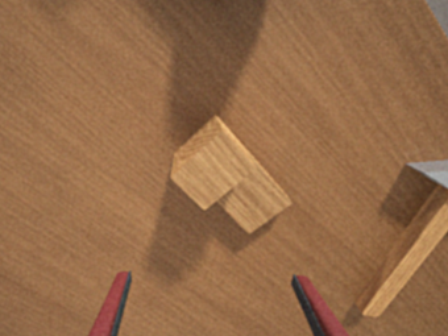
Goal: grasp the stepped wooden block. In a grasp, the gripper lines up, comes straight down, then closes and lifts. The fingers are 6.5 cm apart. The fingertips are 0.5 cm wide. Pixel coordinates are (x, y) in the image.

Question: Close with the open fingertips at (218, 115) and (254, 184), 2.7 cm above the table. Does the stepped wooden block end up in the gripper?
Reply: Yes.
